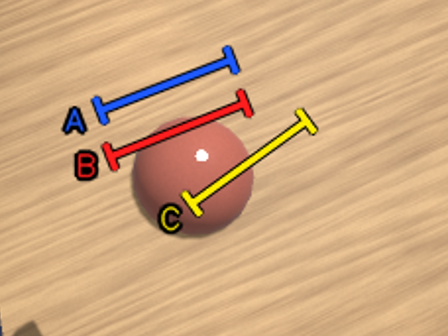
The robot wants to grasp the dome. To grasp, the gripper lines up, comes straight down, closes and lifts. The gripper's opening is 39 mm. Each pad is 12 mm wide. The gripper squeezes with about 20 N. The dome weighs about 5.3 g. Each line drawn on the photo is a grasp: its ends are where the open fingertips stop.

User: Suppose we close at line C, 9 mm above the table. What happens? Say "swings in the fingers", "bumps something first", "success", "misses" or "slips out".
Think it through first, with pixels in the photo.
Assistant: Open fingertips: (192, 203) and (306, 121)
Way in: a finger hits the dome at (175, 178).
Answer: bumps something first
